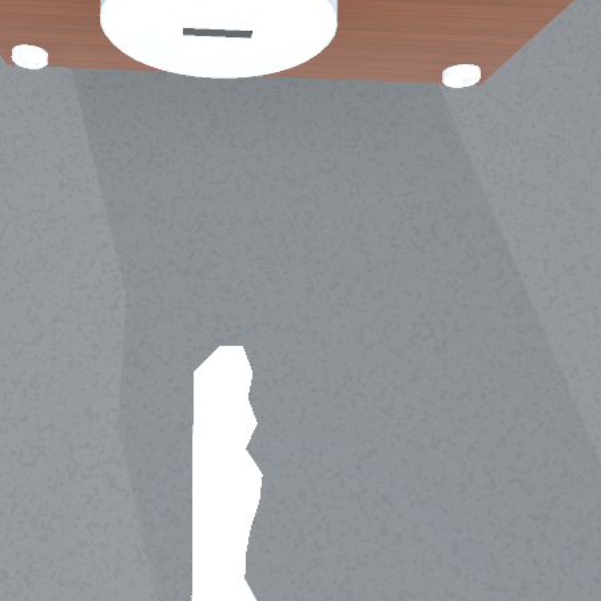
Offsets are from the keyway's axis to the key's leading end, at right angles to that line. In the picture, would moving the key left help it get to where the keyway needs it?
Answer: Yes
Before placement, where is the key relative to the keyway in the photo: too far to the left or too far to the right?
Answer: It's too far to the right.
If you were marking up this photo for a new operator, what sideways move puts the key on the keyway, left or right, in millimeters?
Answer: Left, 3.1 mm
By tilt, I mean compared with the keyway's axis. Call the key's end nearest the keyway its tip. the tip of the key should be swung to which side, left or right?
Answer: right
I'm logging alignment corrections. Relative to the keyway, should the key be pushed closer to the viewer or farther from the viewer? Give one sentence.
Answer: It should be pushed farther from the viewer.
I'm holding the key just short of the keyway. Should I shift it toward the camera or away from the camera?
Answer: I should shift it away from the camera.
